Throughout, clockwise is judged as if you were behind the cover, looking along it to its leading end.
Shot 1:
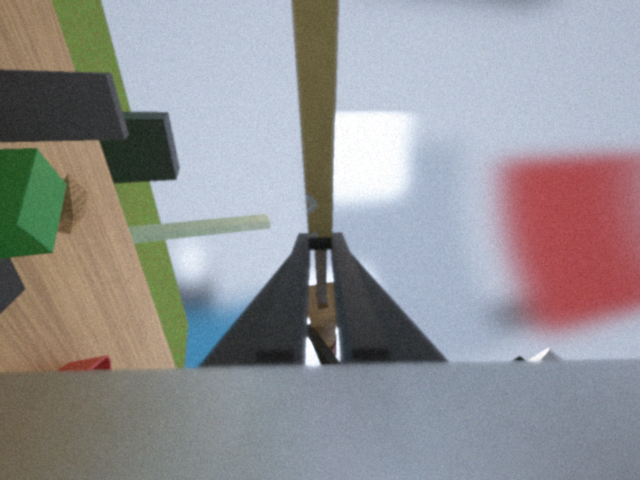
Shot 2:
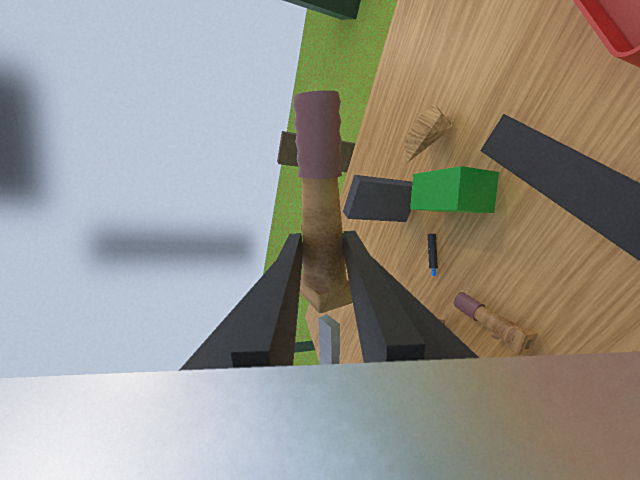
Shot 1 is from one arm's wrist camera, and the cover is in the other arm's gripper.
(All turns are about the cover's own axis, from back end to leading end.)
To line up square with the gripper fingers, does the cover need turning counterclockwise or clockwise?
clockwise
